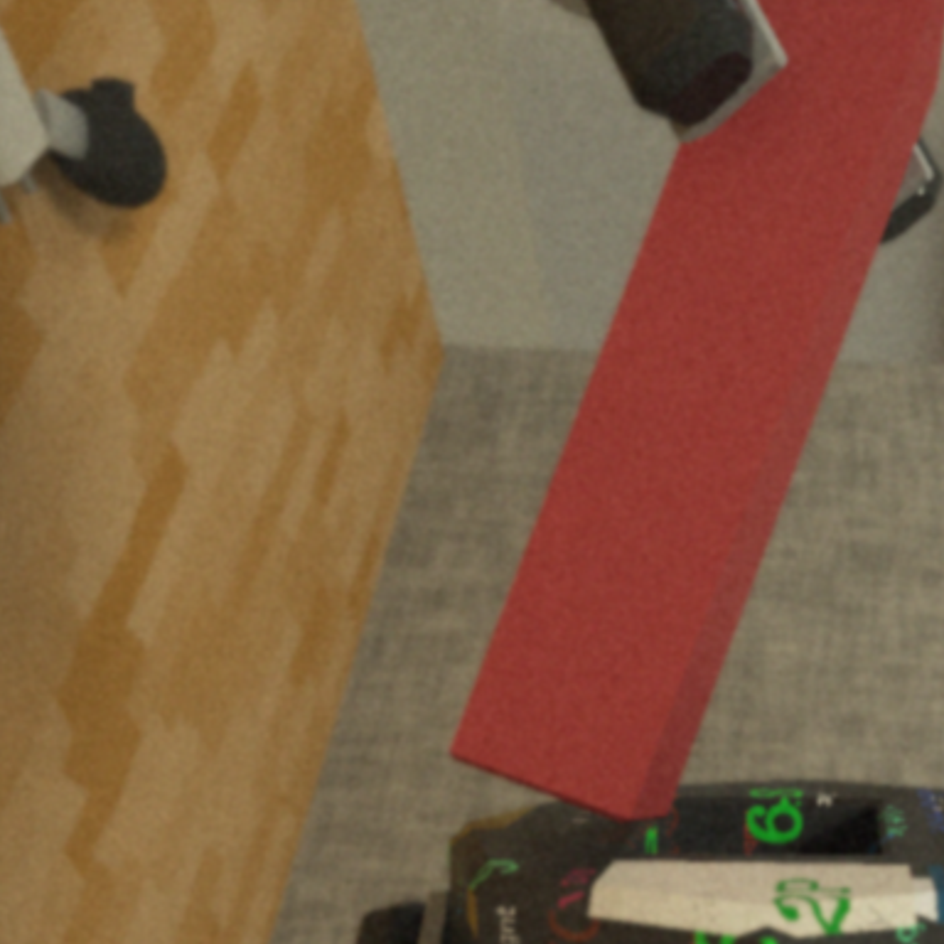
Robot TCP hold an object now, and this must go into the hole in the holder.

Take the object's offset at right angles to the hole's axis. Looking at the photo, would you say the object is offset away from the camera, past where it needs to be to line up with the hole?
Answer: No
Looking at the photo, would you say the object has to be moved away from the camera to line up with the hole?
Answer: Yes
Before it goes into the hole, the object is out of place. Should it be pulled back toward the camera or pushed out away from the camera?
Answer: Pushed out
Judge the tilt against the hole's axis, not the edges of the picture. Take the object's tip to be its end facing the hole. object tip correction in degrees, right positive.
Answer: 21
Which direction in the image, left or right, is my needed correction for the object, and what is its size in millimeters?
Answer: Right, 17.3 mm
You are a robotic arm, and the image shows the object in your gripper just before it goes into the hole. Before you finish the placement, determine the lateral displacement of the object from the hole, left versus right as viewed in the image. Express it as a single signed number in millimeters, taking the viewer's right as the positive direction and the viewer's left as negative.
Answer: -17.3 mm
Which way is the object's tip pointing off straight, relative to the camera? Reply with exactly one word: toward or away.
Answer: toward
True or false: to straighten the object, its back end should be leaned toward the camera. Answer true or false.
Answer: true
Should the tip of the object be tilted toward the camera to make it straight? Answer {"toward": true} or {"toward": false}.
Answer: {"toward": false}
